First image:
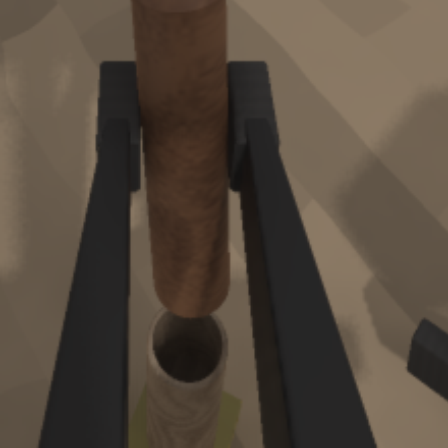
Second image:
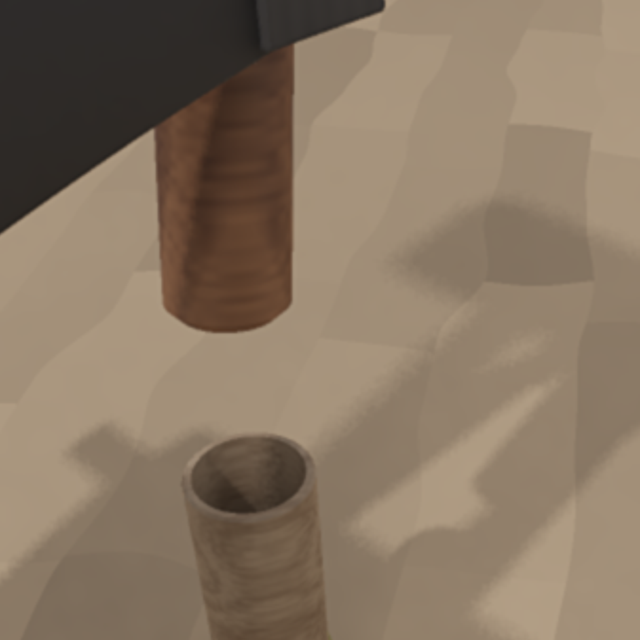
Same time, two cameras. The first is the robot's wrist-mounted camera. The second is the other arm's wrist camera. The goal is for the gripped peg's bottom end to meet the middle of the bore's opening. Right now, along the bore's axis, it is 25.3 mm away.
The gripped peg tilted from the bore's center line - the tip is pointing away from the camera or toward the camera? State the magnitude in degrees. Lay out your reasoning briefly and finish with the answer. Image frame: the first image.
Tip at x=191, y=284
50 mm back along its center line: x=183, y=95
If it were straight, that would be at x=203, y=133
The difference has a component of 37.7 px away from the camera
At about 5.24 px/mm, that's 37.7 / 5.24 = 7.2 mm
Its upper end leans asin(7.2 / 50) = 8° that way, so its tip points toward the camera
Answer: toward, 8°
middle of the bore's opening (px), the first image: x=187, y=342
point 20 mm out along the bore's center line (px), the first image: x=190, y=298
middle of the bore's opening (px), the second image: x=248, y=473
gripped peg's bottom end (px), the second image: x=227, y=311
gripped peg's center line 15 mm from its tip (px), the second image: x=224, y=189
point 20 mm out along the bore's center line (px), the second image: x=232, y=348
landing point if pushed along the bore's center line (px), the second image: x=248, y=473
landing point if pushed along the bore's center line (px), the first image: x=187, y=341
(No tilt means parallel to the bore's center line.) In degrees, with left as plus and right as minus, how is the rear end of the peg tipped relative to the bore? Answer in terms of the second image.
-5°
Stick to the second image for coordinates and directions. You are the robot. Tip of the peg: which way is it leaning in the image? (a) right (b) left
b
